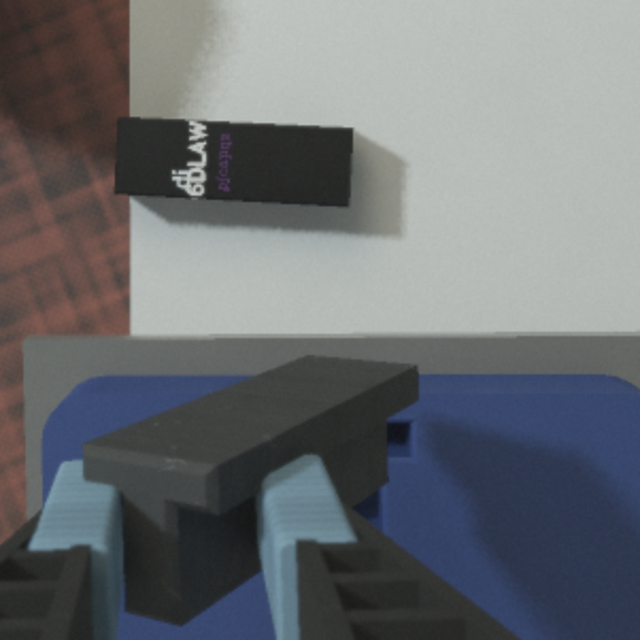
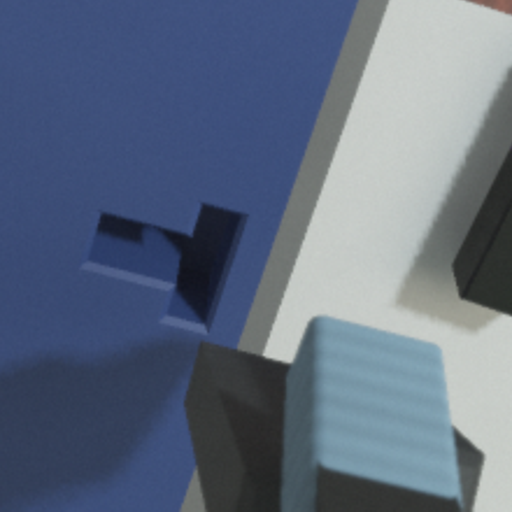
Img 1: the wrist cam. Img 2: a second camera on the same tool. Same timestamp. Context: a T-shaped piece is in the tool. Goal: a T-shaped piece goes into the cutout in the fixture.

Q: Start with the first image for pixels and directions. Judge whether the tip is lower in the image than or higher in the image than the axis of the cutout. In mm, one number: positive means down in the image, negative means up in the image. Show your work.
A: Tip at (366, 417), cutout at (358, 478)
Gap along the axis ≈ 25.4 mm
Pushed straight in, it lands at (358, 387)
Its miss has a component of 91.1 px up in the image
Scale that way ≈ 4.88 px/mm
Offset = 91.1 / 4.88 = 18.7 mm
Answer: -18.7
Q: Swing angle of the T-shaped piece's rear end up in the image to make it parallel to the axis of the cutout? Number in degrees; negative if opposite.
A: 1
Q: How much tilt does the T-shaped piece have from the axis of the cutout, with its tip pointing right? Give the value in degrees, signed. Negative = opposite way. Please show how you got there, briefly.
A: Tip at (366, 417)
50 mm back along its center line: (226, 494)
If it were straight, that would be at (388, 506)
The difference has a component of 162.2 px left
At about 7.11 px/mm, that's 162.2 / 7.11 = 22.8 mm
Its rear end leans asin(22.8 / 50) = 27° that way, so its tip points right
Answer: 27
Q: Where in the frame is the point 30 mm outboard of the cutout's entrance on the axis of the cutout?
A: (367, 528)
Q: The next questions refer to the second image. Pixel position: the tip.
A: (262, 387)
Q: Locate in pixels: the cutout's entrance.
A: (158, 257)
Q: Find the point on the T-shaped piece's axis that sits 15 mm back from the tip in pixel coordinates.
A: (274, 411)
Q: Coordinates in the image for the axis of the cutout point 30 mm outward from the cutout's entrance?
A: (136, 373)
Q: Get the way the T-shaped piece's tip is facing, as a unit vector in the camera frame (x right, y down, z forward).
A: [-0.15, 0.14, 0.98]
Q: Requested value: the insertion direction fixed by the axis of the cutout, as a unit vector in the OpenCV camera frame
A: [-0.02, -0.31, 0.95]
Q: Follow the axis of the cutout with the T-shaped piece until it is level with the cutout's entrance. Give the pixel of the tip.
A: (265, 288)
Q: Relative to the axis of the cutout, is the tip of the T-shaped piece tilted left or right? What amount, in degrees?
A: 5° left
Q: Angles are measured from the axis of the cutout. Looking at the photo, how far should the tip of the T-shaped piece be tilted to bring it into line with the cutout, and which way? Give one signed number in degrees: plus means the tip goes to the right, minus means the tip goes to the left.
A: 5°
